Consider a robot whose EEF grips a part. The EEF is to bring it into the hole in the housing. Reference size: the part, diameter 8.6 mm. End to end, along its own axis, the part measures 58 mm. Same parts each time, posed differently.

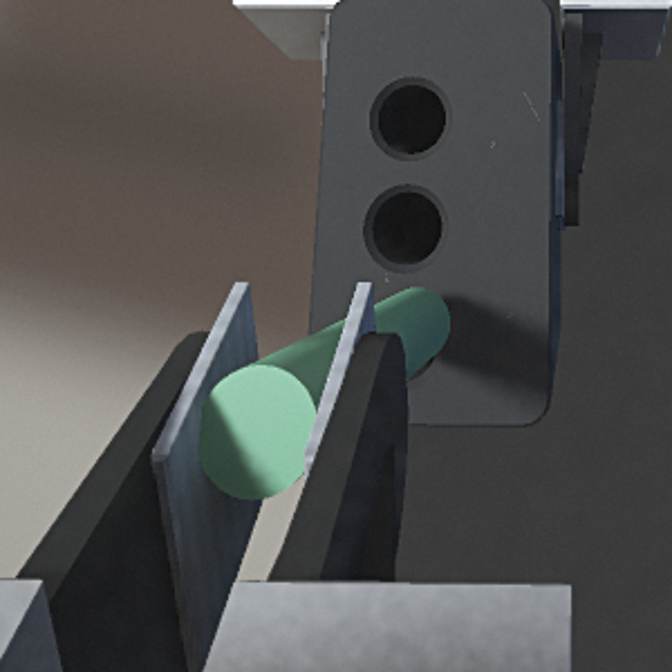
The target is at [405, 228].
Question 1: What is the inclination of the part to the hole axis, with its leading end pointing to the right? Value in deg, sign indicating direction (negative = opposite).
2
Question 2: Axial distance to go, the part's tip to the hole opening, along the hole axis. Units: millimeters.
Unclear from nearly end-on: roughly 0 to 9 mm. A look from the side would help.

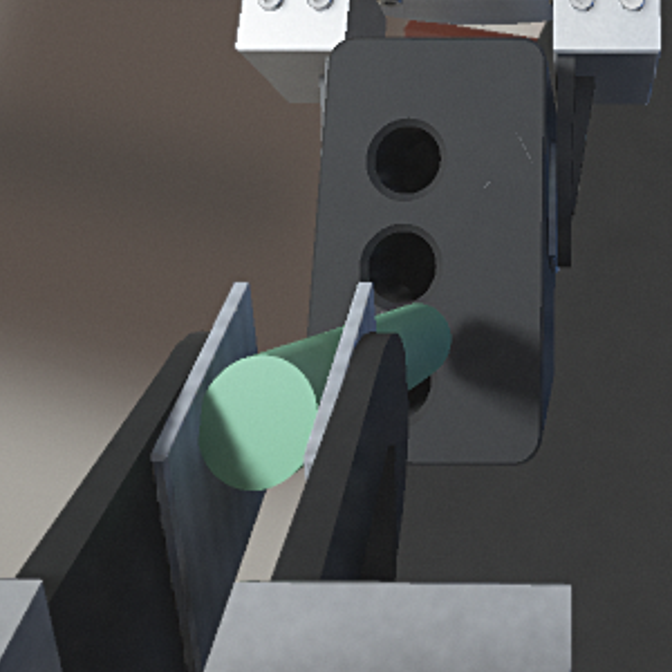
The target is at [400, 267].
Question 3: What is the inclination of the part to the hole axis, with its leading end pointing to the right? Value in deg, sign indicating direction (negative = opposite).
2
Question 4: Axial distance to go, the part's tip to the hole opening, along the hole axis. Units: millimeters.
Unclear from nearly end-on: roughly 0 to 13 mm. A look from the side would help.

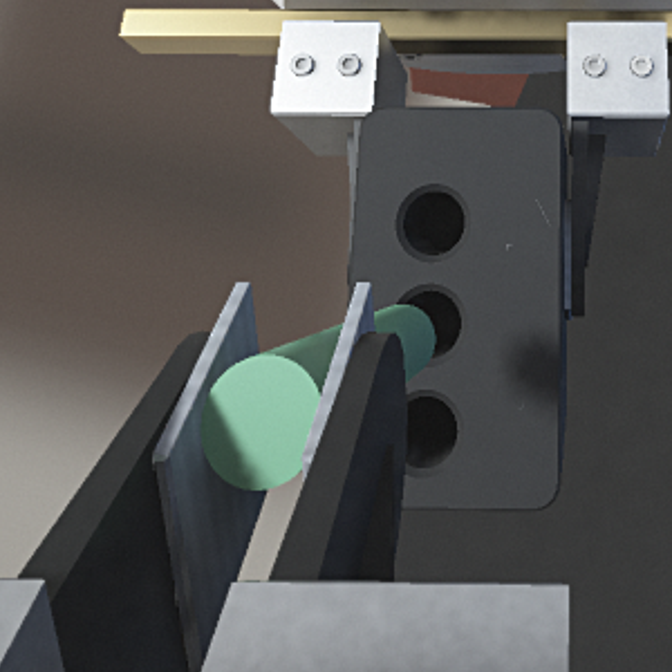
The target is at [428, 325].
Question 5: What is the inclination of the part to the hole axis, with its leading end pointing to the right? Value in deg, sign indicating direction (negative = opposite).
0
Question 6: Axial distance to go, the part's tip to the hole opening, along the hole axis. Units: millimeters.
Unclear from nearly end-on: roughly 10 to 27 mm. A look from the side would help.

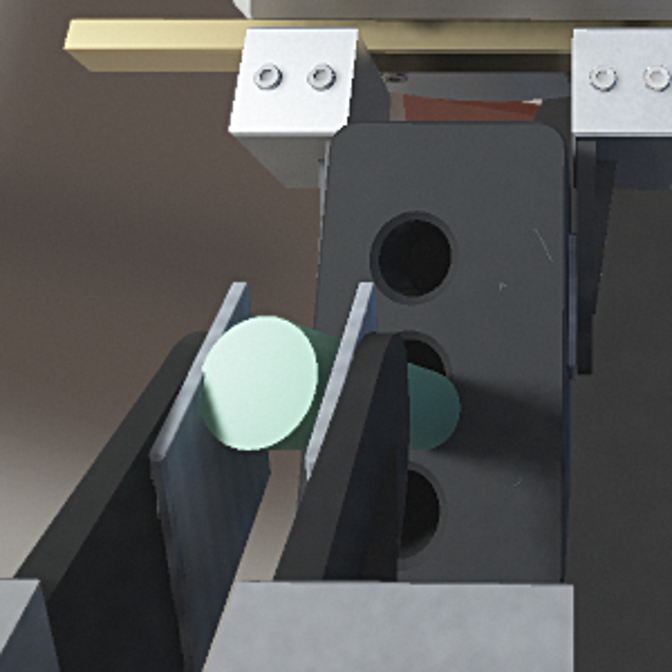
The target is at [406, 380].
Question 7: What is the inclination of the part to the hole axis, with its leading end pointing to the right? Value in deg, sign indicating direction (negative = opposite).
4
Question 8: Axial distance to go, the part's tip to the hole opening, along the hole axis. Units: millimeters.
Unclear from nearly end-on: roughly 0 to 3 mm. A look from the side would help.
